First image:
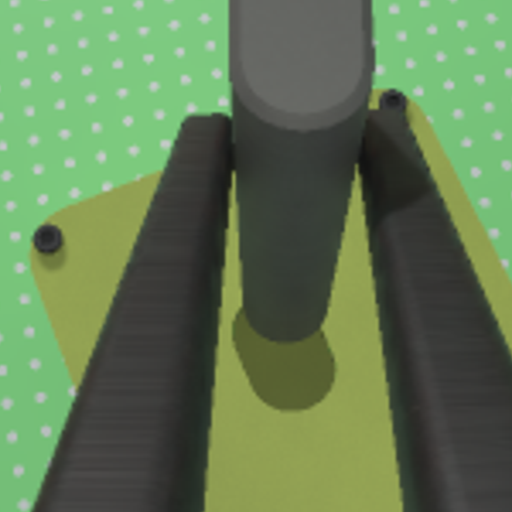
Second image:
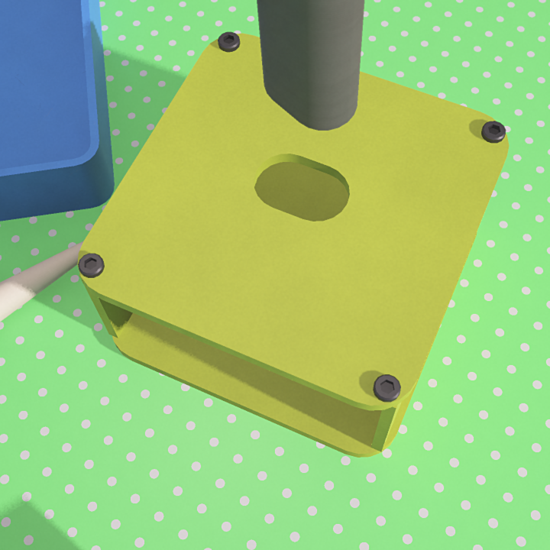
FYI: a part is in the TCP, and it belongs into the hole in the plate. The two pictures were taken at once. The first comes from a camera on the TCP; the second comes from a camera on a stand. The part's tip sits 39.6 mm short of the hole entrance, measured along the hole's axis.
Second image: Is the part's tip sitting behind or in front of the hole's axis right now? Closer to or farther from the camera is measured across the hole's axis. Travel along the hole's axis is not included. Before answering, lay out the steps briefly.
The second image: tip at (310, 95), hole at (301, 186)
The first image: tip at (284, 280), hole at (283, 350)
Let g be the gap along the axis, d the offset away from the second image's camera, and s the offset to the right in the second image
s ≈ 1.7 mm
In the second image it looks 19.2 mm out along the axis: 0.54 g + 0.84 d - 0.01 s = 19.2
In the first image it looks 11.6 mm out along the axis: 0.22 g - 0.68 d + 0.7 s = 11.6
Solving: g = 39.5 mm, d = -2.5 mm
Answer: In front
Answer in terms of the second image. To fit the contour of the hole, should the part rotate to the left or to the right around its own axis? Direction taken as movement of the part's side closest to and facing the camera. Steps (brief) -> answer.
Across its tip, its midline runs from (290, 111) to (329, 79)
Matched to the hole, that would run from (299, 116) to (321, 75)
So it's rolled about 22° to the left
Answer: Right
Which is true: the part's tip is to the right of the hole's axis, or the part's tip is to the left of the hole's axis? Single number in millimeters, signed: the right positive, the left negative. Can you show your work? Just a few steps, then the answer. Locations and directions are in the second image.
Tip at (310, 95), hole at (301, 186)
Gap along the axis ≈ 39.6 mm
Pushed straight in, it lands at (307, 195)
Its miss has a component of 6.6 px to the right
Scale that way ≈ 3.95 px/mm
Offset = 6.6 / 3.95 = 1.7 mm
Answer: 1.7
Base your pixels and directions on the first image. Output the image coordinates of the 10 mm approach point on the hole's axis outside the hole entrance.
(283, 338)
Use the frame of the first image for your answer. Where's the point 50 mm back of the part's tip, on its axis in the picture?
(291, 172)
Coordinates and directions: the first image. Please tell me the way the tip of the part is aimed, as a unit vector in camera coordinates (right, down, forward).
[-0.03, 0.45, 0.89]
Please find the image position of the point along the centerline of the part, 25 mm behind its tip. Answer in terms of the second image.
(309, 10)
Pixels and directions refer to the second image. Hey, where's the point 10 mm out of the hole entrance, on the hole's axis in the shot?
(301, 164)
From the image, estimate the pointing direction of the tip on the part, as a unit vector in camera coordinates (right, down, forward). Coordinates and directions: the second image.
[0.04, 0.44, 0.90]
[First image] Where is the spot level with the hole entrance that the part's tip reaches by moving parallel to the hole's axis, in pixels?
(286, 336)
